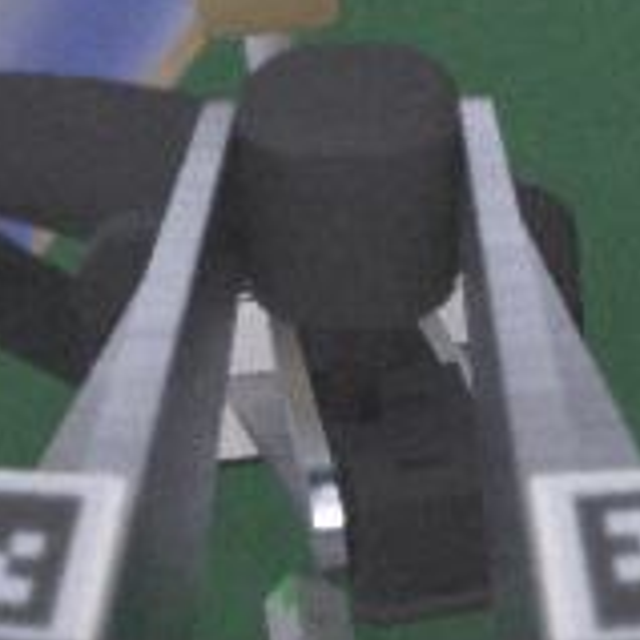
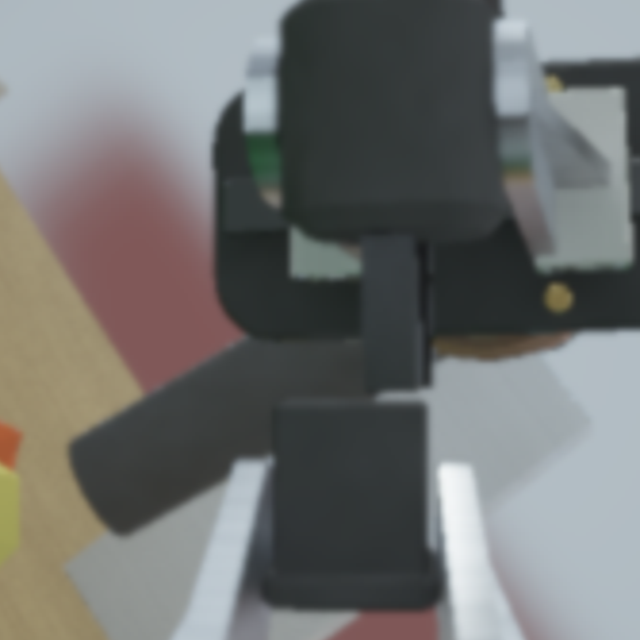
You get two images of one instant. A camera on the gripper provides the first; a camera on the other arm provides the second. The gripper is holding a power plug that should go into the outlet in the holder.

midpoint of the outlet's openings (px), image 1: [412, 430]
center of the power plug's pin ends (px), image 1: [357, 389]
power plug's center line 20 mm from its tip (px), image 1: [353, 271]
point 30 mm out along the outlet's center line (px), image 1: [404, 247]
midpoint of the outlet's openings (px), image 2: [353, 403]
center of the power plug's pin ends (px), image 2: [401, 391]
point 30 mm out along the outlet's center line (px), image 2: [354, 167]
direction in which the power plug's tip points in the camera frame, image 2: [0.03, 1.00, -0.02]
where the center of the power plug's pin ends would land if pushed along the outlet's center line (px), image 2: [401, 405]
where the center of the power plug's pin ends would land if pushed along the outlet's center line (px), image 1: [357, 398]

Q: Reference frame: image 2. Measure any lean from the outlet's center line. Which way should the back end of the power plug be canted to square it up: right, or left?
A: It should be canted right.

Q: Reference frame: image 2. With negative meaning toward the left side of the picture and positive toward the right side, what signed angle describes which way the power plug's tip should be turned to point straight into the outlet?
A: -2°

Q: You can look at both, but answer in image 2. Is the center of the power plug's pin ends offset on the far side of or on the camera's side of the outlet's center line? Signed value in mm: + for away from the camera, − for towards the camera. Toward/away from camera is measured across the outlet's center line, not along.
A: -8

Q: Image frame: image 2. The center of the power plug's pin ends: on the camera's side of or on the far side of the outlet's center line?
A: camera's side
